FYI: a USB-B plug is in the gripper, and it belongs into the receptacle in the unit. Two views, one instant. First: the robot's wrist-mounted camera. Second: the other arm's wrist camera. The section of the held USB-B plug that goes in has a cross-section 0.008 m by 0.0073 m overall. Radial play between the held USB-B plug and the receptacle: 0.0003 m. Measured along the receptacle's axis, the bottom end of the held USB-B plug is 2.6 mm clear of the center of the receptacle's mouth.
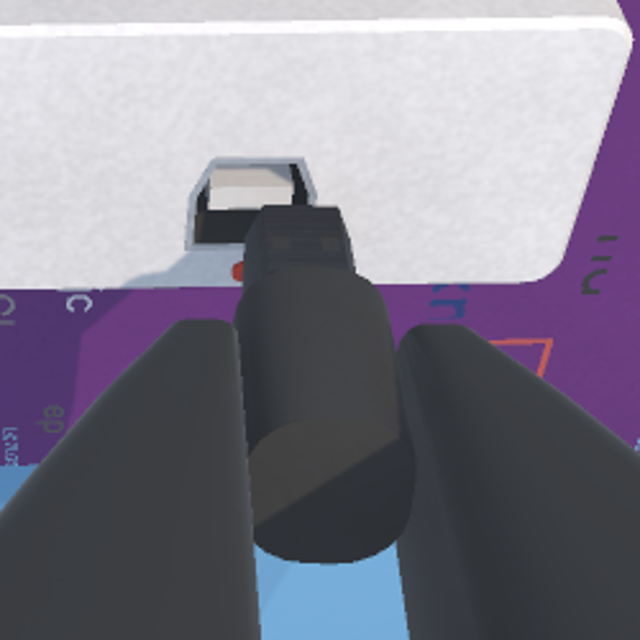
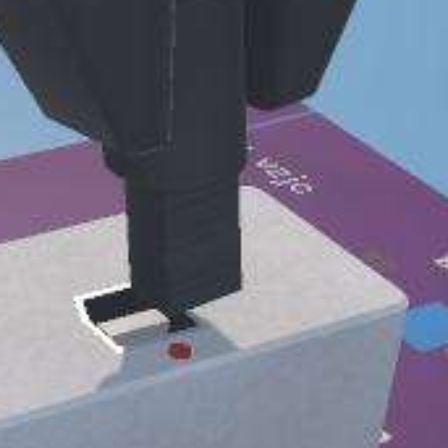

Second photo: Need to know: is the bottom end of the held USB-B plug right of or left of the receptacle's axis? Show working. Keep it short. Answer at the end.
Leading end at [180, 291], receptacle at [134, 314]
Gap along the axis ≈ 2.6 mm
Pushed straight in, it lands at [176, 316]
Its miss has a component of 42.1 px right
Scale that way ≈ 11.31 px/mm
Offset = 42.1 / 11.31 = 3.7 mm
Answer: right

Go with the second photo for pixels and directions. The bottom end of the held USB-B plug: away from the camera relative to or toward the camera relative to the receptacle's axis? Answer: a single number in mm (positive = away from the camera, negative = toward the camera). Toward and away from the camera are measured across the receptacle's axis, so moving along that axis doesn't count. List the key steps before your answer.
The second photo: leading end at [180, 291], receptacle at [134, 314]
The first photo: leading end at [296, 244], receptacle at [251, 204]
Let g be the gap along the axis, d the offset away from the second photo's camera, and s the offset to the right in the second photo
s ≈ 3.7 mm
In the second photo it looks 2.6 mm out along the axis: 0.85 g + 0.53 d - 0.01 s = 2.6
In the first photo it looks 3.6 mm out along the axis: 0.65 g - 0.46 d + 0.6 s = 3.6
Solving: g = 2.6 mm, d = 0.7 mm
Answer: 0.7

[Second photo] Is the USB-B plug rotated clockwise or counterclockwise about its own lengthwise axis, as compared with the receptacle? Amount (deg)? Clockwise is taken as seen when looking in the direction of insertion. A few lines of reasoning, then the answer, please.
Across its leading end, its midline runs from [144, 304] to [216, 277]
Matched to the receptacle, that would run from [143, 304] to [216, 278]
So it's rolled about 1° counterclockwise
Answer: 1° counterclockwise

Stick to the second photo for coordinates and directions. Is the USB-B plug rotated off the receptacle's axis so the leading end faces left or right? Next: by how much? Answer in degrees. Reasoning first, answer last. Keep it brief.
Leading end at [180, 291]
10 mm back along its center line: [175, 187]
If it were straight, that would be at [194, 192]
The difference has a component of 19.1 px left
At about 11.68 px/mm, that's 19.1 / 11.68 = 1.6 mm
Its rear end leans asin(1.6 / 10) = 9° that way, so its leading end points right
Answer: 9° right

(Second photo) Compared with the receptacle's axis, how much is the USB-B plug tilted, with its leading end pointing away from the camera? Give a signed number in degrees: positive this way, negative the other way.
-4

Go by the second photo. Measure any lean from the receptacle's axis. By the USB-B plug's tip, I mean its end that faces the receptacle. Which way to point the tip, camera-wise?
Away from the camera.
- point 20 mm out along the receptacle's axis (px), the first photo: [283, 393]
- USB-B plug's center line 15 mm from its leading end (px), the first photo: [310, 360]
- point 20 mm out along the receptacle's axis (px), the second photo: [161, 114]
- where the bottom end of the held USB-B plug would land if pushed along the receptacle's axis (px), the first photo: [292, 222]
